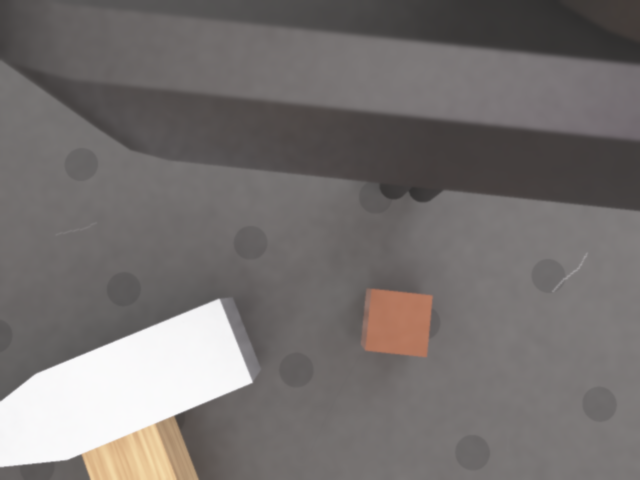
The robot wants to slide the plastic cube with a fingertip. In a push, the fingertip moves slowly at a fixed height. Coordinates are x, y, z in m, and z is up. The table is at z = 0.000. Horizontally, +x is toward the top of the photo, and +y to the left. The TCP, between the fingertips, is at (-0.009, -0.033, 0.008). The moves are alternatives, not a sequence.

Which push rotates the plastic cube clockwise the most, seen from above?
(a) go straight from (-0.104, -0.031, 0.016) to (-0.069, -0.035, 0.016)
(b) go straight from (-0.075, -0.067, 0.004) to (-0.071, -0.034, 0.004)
(b)

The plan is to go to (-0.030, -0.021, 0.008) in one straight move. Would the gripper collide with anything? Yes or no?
No

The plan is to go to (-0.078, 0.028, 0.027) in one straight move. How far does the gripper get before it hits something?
About 0.075 m

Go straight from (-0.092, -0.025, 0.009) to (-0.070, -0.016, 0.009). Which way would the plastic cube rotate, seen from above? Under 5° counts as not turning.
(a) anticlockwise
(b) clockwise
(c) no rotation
b

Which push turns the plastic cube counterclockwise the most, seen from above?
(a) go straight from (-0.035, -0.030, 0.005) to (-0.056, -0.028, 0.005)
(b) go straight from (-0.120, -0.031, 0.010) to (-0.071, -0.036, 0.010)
(b)

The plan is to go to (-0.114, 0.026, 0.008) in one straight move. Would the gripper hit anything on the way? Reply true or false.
true

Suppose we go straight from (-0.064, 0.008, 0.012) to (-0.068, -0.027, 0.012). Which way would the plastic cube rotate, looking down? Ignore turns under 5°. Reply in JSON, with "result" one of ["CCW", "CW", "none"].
{"result": "CCW"}

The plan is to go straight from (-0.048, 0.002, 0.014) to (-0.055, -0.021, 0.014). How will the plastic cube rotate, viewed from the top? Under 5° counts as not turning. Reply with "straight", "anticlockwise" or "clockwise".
clockwise
